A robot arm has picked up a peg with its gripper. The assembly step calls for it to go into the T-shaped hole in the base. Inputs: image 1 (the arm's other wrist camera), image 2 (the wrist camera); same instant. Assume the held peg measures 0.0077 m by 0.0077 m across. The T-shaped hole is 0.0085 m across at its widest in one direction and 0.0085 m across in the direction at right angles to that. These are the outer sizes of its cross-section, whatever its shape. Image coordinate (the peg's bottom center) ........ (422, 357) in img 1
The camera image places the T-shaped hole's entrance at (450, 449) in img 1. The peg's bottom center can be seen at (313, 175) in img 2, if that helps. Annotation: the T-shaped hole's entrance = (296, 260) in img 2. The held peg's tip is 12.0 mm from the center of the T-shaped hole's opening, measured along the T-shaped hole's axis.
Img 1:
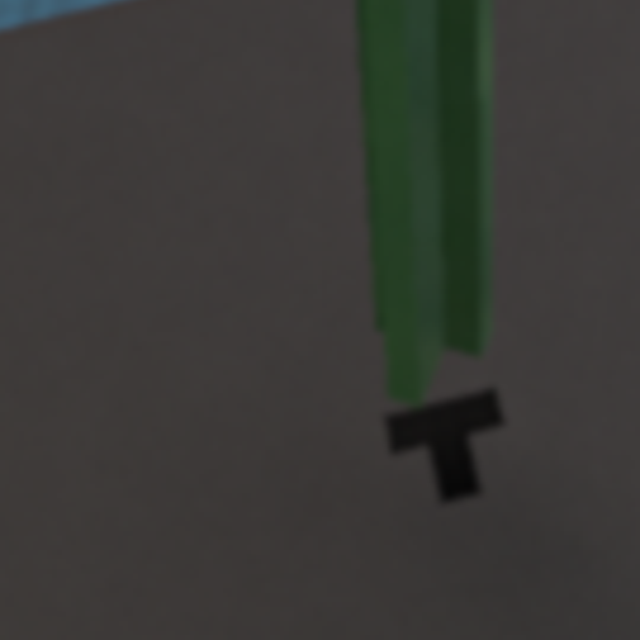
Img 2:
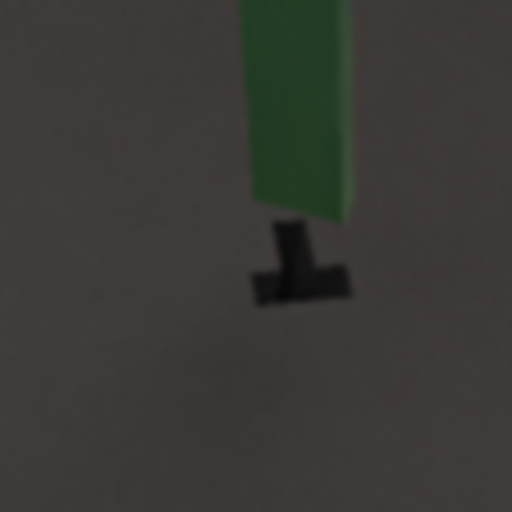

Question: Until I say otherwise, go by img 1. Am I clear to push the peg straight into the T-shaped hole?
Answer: No. Swing the peg's top 8 degrees to the left, pivoting on its bottom. Twist it 29 degrees anticlockwise, as seen from its top. Then guide it straight in.
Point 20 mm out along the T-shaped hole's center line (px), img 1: (402, 288)
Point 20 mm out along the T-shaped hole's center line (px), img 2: (326, 116)
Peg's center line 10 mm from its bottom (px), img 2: (310, 100)
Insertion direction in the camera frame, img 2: [-0.16, 0.69, 0.70]
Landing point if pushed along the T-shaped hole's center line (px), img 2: (296, 259)
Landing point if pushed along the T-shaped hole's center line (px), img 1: (450, 451)

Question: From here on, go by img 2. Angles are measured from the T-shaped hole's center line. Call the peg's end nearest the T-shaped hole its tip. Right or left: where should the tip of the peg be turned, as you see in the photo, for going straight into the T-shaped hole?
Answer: left

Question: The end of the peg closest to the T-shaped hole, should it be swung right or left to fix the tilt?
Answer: It should be swung left.

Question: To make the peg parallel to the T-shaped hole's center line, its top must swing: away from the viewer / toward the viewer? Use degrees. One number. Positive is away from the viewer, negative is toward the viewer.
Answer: +3
